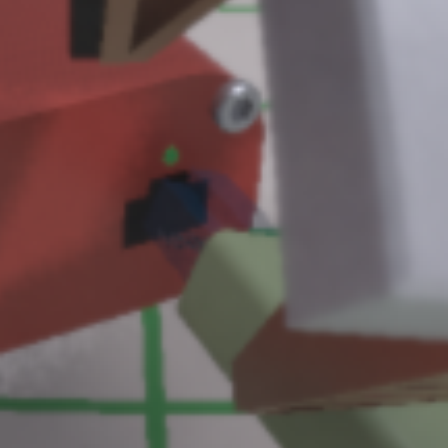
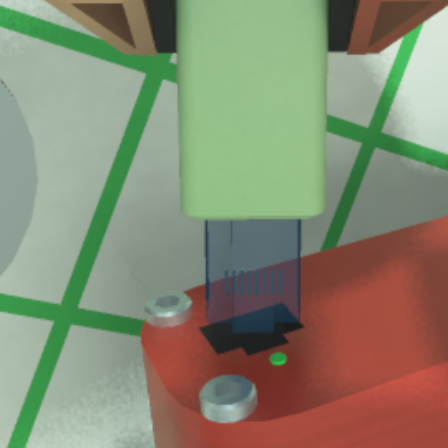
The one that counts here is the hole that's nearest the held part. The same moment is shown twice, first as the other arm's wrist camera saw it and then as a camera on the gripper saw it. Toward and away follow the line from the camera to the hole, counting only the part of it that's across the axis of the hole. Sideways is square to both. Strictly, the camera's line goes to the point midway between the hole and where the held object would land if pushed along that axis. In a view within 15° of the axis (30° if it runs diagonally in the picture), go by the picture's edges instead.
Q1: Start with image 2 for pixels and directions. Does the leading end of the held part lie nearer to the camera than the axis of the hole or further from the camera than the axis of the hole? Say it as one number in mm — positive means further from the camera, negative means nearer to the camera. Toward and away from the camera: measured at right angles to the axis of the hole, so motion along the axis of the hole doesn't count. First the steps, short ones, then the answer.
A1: Image 2: leading end at [253, 310], hole at [251, 327]
Image 1: leading end at [190, 208], hole at [166, 213]
Let g be the gap along the axis, d the offset away from image 2's camera, and s the offset to the right in image 2
s ≈ 0.5 mm
In image 2 it looks 2.0 mm out along the axis: 0.86 g + 0.52 d = 2.0
In image 1 it looks 2.5 mm across the axis (right is positive): -0.84 d - 0.54 s = 2.5
Solving: g = 4.3 mm, d = -3.3 mm
So: -3.3
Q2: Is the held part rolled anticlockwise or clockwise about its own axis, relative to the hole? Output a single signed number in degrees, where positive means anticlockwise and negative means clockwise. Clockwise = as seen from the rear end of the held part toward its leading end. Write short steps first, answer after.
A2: Across its leading end, its midline runs from [207, 311] to [298, 310]
Matched to the hole, that would run from [210, 320] to [294, 301]
So it's rolled about 22° clockwise
So: -22
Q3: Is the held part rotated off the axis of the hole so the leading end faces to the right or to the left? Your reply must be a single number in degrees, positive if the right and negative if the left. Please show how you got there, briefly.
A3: Leading end at [253, 310]
30 mm back along its center line: [252, 84]
If it were straight, that would be at [231, 85]
The difference has a component of 20.6 px to the right
At about 8.39 px/mm, that's 20.6 / 8.39 = 2.5 mm
Its rear end leans asin(2.5 / 30) = 5° that way, so its leading end points to the left
So: -5
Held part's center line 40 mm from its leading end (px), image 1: [369, 415]
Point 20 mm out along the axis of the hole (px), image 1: [254, 304]
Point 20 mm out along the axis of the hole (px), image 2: [237, 187]
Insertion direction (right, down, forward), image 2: [0.08, 0.96, 0.26]
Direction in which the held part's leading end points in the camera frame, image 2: [0.00, 0.97, 0.25]
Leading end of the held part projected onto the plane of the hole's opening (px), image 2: [256, 340]
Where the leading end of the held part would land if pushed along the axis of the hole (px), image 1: [172, 190]
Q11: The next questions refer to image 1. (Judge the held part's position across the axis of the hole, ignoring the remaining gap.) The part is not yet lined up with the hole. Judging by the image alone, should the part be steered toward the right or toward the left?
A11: Toward the left
